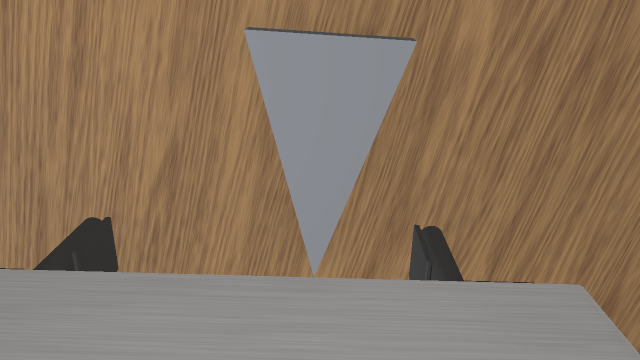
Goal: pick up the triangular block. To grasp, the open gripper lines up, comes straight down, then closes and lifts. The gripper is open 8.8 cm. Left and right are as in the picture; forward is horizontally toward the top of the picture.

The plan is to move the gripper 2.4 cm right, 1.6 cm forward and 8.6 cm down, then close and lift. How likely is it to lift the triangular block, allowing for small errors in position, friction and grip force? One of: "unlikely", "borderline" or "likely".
likely

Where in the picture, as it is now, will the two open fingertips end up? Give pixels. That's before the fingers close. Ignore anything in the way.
(240, 118) and (437, 122)

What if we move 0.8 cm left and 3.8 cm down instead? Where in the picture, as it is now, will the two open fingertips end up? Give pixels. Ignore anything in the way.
(136, 194) and (374, 200)

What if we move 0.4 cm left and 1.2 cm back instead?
(107, 276) and (394, 284)

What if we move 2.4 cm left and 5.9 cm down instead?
(115, 171) and (329, 177)
